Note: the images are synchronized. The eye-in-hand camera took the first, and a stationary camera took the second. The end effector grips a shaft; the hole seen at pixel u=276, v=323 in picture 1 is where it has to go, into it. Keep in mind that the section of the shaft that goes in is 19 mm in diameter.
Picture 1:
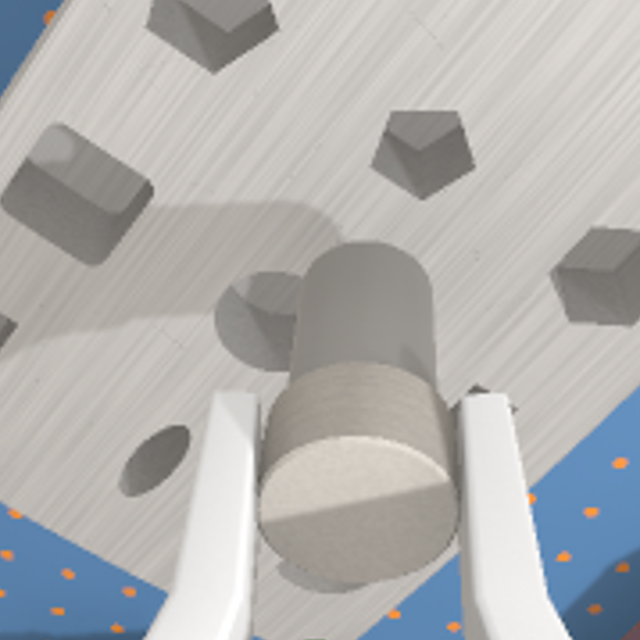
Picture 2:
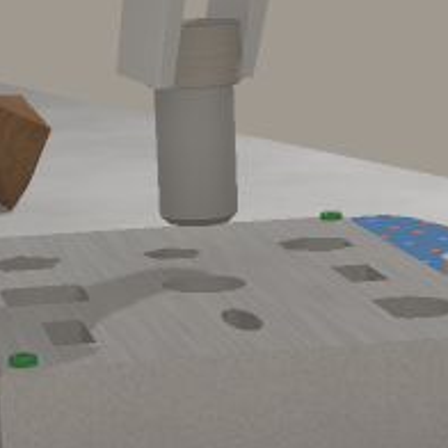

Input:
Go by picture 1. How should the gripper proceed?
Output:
Shift the shaft 13.2 mm left and 15.1 mm farther from the camera. Then guide it straight in.
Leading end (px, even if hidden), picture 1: [366, 290]
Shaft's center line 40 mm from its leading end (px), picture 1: [359, 472]
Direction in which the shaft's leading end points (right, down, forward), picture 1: [0.01, -0.33, 0.94]
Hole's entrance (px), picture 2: [204, 283]
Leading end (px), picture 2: [199, 220]
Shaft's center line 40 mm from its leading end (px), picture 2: [192, 54]
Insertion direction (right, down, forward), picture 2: [0.03, 0.97, 0.24]
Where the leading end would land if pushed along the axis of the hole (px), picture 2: [200, 266]
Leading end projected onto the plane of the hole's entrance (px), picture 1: [367, 249]
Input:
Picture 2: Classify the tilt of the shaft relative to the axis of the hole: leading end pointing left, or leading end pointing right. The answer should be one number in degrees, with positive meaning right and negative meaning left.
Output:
0.9
